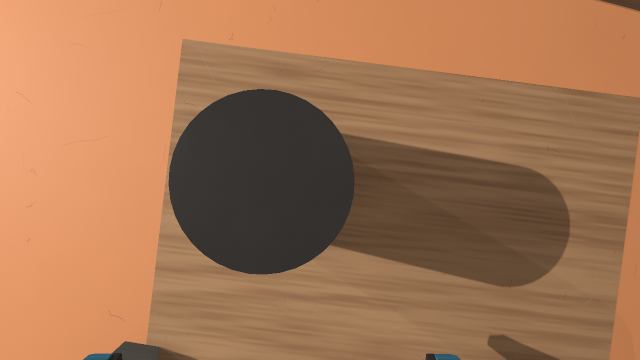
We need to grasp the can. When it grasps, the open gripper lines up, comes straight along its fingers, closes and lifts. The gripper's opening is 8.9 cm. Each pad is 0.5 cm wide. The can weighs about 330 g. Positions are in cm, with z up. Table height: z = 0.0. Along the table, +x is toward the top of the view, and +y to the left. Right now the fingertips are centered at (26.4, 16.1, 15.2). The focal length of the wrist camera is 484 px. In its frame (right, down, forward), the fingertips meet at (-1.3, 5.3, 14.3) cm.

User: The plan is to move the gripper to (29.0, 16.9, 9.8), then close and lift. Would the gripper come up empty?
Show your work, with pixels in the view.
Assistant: Open fingertips: (155, 244) and (375, 245)
Their height above the table: 9.8 cm
Way in: clear.
The fingers overlap it by 2.5 cm from their tips.
They meet a corner or a slope.
That's too steep for friction to hold.
Answer: Yes
